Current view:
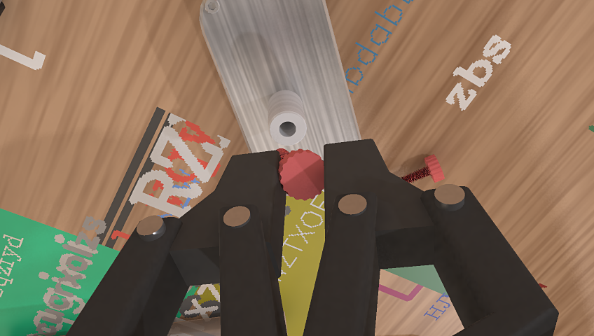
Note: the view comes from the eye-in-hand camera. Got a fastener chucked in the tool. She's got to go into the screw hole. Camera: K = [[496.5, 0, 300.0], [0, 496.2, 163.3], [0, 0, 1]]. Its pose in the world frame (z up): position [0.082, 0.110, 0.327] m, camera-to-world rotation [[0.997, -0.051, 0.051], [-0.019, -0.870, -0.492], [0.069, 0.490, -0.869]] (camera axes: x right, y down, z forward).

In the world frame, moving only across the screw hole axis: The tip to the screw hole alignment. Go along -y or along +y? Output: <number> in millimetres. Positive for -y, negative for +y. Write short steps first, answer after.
Move right ≈ 2.4 mm, along [1.00, 0.05, 0.00]
Move farther from the camera ≈ 1.4 mm, along [0.05, -1.00, 0.00]
y: 2.4 × 0.05 + 1.4 × -1.0 = -1.3 mm
=> 1.3
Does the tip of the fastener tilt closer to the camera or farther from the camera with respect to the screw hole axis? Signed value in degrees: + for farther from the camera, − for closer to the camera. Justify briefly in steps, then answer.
Tip at [280, 156]
20 mm back along its center line: [299, 171]
If it were straight, that would be at [283, 203]
The difference has a component of 26.3 px closer to the camera
At about 4.2 px/mm, that's 26.3 / 4.2 = 6.3 mm
Its rear end leans asin(6.3 / 20) = 18° that way, so its tip points farther from the camera
=> 18
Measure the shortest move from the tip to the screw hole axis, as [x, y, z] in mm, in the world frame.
[2.4, -1.3, 0.0]
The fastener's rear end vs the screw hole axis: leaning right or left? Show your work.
Tip at [280, 156]
20 mm back along its center line: [299, 171]
If it were straight, that would be at [283, 203]
The difference has a component of 18.0 px right
At about 4.97 px/mm, that's 18.0 / 4.97 = 3.6 mm
Its rear end leans asin(3.6 / 20) = 10° that way, so its tip points left
=> Right
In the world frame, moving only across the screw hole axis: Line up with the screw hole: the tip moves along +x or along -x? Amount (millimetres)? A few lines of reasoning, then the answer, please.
Move right ≈ 2.4 mm, along [1.00, 0.05, 0.00]
Move farther from the camera ≈ 1.4 mm, along [0.05, -1.00, 0.00]
x: 2.4 × 1.0 + 1.4 × 0.05 = 2.5 mm
=> +x, 2.5 mm
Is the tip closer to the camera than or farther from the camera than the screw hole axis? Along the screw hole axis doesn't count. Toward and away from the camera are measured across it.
Closer
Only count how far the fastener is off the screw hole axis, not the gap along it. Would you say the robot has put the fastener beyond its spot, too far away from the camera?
No
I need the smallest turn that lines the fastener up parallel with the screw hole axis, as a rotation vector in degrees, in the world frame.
[19, -10, 0]
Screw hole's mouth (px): [287, 129]
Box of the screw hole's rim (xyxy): [279, 121, 296, 136]
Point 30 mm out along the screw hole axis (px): [294, 188]
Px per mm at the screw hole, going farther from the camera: 3.4
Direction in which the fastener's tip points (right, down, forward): [-0.22, -0.17, 0.96]
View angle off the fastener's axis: 14 degrees
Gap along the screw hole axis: 17.3 mm
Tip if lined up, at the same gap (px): [290, 160]
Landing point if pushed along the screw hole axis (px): [278, 125]
